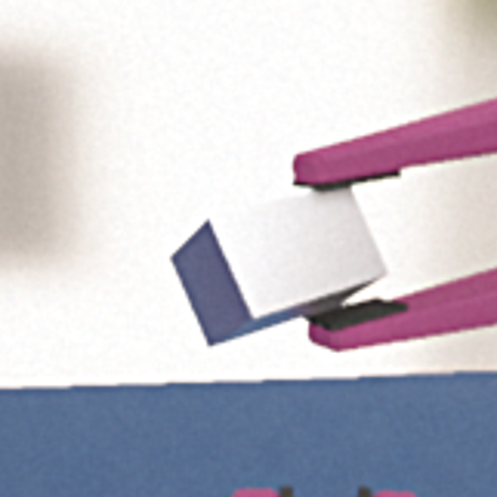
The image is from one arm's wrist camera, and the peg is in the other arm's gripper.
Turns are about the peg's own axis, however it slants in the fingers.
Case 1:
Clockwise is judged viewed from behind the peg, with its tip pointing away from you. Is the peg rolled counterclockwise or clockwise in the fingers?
clockwise
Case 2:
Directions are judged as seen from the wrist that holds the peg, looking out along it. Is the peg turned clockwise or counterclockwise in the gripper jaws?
clockwise
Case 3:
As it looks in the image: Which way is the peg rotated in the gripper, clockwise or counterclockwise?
counterclockwise
